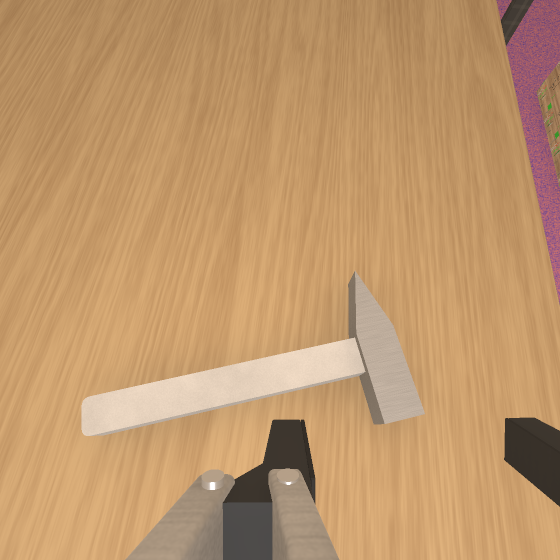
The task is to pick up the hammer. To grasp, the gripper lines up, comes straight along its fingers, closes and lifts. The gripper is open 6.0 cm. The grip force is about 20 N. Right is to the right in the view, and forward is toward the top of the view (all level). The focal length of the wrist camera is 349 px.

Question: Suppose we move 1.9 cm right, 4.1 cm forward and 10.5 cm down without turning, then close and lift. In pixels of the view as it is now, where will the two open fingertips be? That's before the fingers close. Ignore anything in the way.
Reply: [321, 362] and [417, 361]

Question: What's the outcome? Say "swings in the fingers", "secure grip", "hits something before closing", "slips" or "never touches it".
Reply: hits something before closing
